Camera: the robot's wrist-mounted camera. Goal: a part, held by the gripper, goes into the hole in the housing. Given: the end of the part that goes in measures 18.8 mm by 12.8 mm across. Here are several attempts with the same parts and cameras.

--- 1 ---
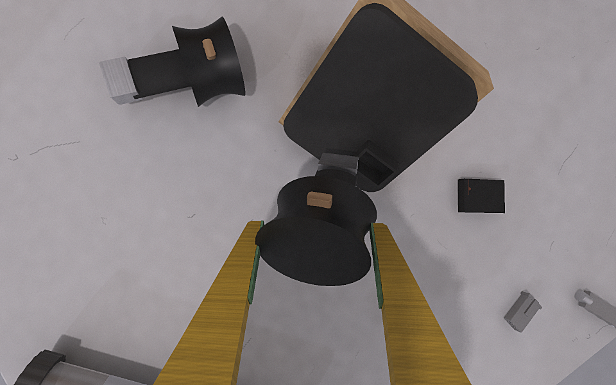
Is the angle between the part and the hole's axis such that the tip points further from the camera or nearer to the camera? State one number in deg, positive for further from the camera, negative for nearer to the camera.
5
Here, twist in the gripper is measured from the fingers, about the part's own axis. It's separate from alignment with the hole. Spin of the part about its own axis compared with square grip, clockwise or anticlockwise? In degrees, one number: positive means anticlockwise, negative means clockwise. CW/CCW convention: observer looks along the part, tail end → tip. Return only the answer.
-1

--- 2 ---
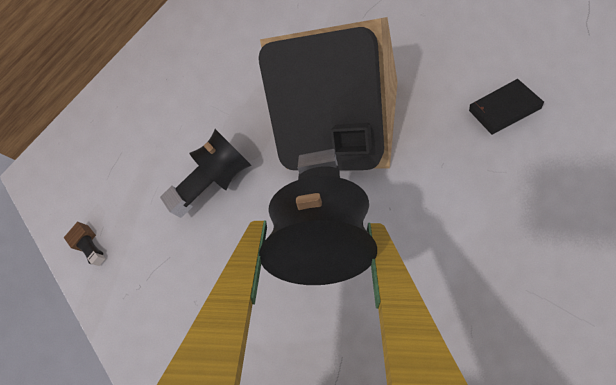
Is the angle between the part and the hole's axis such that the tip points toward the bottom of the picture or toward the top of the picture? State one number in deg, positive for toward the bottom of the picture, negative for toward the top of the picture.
-7
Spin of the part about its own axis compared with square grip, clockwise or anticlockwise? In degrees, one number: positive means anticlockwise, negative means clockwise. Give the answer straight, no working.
13

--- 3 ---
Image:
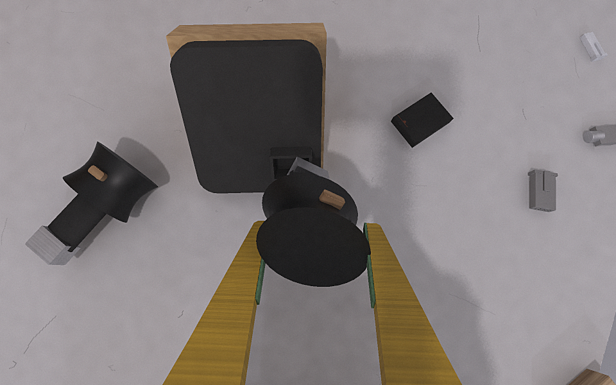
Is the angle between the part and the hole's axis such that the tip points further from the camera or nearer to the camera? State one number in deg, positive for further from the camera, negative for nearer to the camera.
9
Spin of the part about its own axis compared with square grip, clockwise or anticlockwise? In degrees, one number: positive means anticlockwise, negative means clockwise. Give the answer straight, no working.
-28

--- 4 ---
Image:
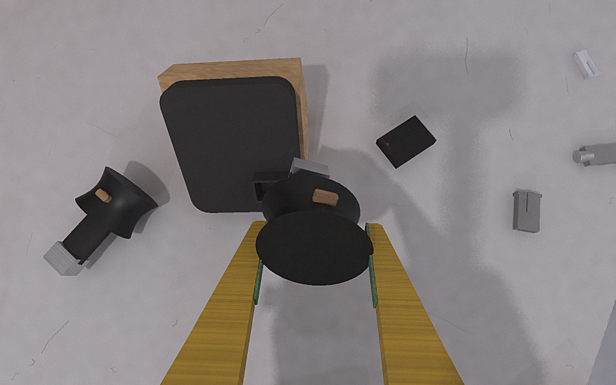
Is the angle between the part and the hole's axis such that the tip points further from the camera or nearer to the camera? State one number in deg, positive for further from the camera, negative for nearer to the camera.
8
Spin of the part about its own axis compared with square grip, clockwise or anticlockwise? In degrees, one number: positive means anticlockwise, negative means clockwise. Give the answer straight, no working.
-17

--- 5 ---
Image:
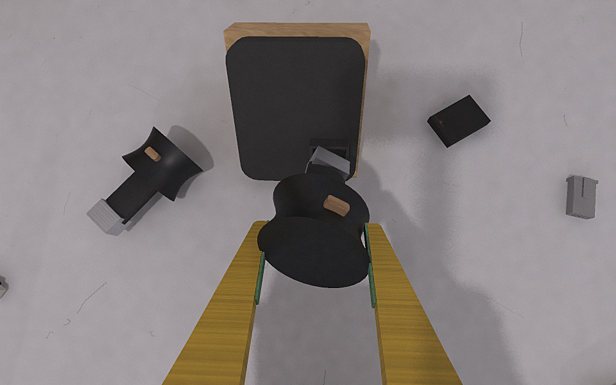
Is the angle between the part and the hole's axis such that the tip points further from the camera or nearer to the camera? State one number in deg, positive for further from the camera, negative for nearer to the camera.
0
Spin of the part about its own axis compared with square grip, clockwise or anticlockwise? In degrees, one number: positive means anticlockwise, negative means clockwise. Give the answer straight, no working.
-27

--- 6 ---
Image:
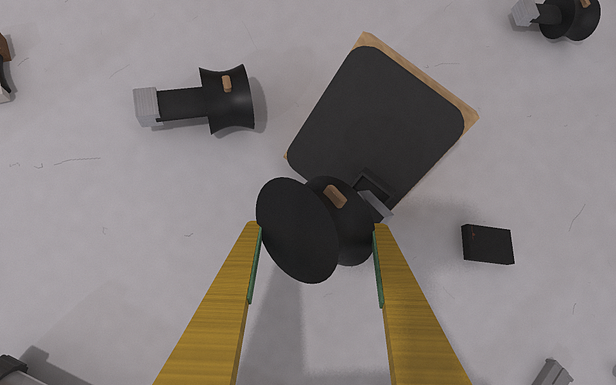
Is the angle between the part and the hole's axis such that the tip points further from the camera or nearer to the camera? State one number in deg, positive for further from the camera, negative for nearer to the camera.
8

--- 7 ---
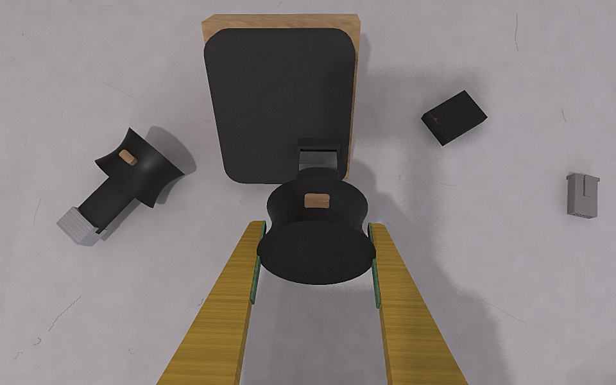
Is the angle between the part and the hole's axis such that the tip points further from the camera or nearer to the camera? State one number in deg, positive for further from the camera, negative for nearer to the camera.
0
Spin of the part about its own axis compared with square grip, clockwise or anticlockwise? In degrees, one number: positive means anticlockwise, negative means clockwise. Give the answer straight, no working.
0
